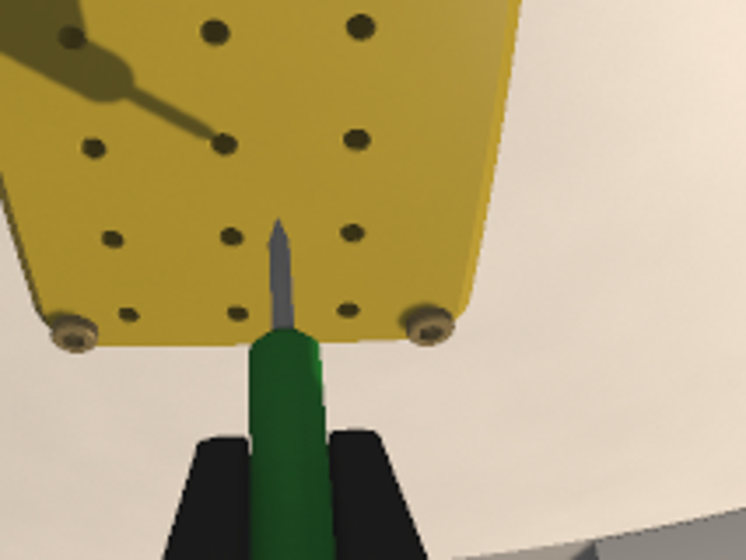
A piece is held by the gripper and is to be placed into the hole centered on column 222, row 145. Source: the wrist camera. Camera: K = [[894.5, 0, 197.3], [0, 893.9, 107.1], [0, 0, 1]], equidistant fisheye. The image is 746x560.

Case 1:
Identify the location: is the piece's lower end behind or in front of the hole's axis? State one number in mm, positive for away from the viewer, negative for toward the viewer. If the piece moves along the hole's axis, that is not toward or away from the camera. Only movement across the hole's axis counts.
3.7
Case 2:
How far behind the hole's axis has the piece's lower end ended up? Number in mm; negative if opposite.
3.7
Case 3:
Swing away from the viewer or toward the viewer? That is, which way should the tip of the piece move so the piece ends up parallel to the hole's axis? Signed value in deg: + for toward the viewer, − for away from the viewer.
-2
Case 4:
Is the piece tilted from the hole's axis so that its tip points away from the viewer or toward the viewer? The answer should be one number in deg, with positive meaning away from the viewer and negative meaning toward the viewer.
-2
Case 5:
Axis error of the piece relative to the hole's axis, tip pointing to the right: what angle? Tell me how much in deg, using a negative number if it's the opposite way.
-1
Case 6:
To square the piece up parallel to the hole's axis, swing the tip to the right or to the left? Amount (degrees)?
right, 1°
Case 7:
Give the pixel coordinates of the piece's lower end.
(277, 219)
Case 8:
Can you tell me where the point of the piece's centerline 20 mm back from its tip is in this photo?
(286, 387)
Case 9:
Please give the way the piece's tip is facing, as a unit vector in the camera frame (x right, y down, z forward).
[0.02, -0.64, 0.77]
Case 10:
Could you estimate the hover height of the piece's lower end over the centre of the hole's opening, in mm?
7.2 mm
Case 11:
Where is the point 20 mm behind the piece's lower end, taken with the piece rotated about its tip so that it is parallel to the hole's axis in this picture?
(280, 381)
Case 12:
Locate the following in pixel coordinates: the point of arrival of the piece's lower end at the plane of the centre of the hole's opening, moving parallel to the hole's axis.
(276, 171)
